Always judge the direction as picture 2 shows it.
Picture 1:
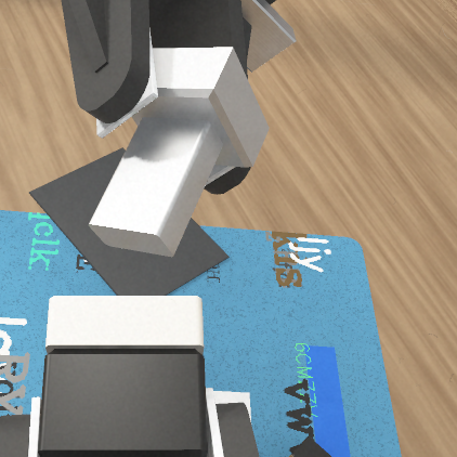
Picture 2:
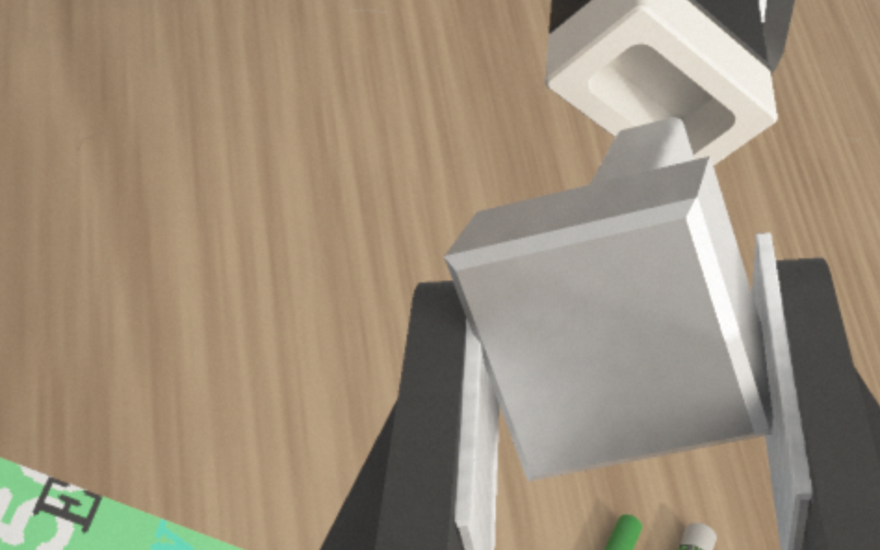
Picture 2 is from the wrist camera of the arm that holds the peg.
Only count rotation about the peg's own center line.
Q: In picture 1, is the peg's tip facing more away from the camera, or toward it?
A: Toward
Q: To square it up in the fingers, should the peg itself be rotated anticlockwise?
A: No
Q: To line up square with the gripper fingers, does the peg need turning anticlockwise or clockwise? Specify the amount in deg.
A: Clockwise, 14.8°
